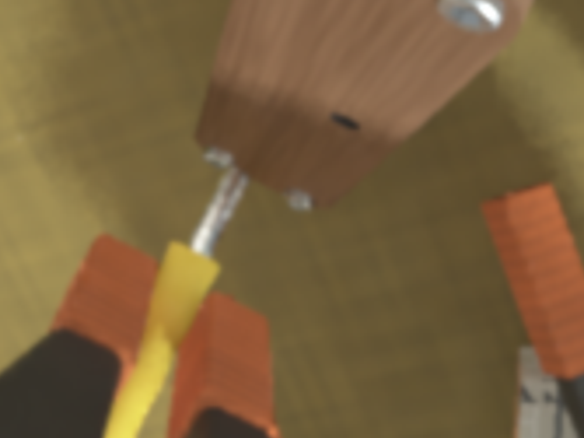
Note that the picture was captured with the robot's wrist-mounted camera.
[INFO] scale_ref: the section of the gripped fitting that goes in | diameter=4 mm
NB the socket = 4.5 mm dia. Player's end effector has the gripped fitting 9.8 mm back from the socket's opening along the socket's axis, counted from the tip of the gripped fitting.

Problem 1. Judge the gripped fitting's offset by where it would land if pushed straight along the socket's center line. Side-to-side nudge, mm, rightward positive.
10.3 mm
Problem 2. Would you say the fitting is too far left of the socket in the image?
Yes
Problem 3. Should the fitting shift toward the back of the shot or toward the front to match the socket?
Toward the front
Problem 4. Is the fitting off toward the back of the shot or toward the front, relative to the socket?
Toward the back
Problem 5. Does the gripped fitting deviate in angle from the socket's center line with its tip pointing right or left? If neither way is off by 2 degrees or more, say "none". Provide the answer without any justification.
none
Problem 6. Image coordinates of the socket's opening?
(345, 121)
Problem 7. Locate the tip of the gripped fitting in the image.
(237, 172)
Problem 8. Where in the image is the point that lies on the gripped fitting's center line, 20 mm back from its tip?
(174, 297)
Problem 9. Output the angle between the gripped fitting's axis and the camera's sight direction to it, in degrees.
76
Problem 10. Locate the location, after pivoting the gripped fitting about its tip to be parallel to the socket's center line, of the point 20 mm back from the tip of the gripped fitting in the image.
(174, 297)
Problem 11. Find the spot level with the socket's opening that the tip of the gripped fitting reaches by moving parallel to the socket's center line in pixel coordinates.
(266, 115)
